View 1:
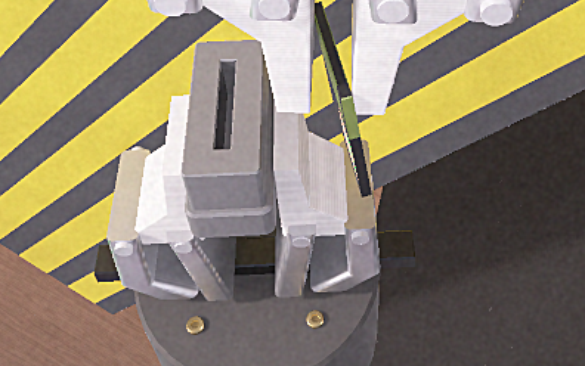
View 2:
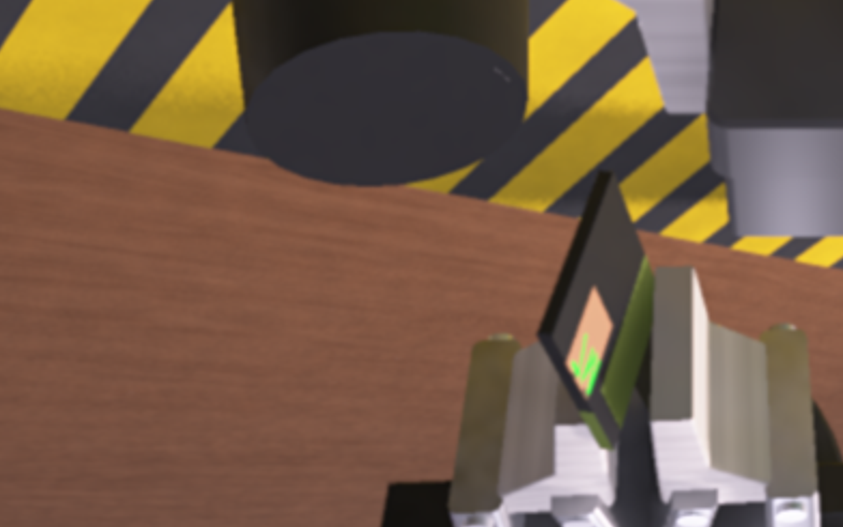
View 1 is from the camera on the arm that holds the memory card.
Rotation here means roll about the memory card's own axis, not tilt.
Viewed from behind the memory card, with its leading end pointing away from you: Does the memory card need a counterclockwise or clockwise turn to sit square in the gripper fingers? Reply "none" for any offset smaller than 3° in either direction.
Clockwise
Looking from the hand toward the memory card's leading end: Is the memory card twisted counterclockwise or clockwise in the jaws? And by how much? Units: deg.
Counterclockwise, 15°
